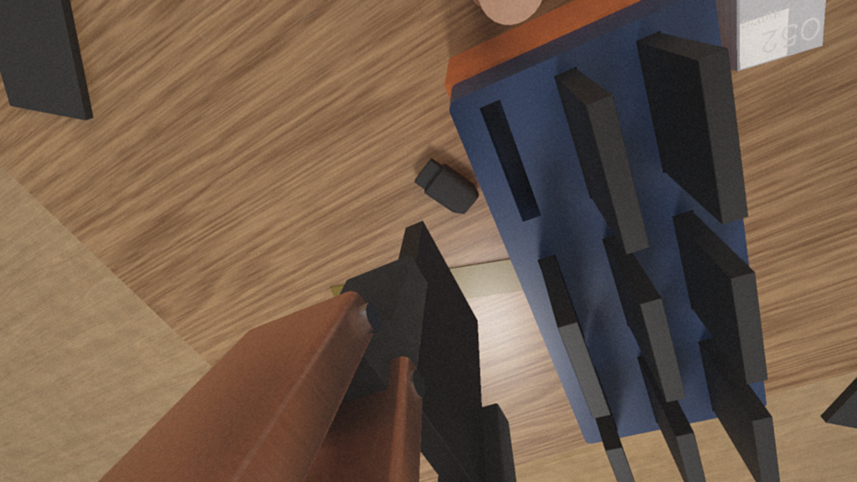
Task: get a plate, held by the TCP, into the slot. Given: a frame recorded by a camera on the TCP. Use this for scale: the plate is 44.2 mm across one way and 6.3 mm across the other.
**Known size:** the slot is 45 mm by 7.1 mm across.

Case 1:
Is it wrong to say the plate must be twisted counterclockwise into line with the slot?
Yes

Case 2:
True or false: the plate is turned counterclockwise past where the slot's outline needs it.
True

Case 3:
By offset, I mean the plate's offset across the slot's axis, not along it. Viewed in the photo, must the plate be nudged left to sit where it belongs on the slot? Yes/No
No

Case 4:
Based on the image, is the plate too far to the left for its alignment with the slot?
Yes

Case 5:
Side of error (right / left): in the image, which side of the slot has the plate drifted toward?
Left

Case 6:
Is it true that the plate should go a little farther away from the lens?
No

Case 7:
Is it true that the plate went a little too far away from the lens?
Yes
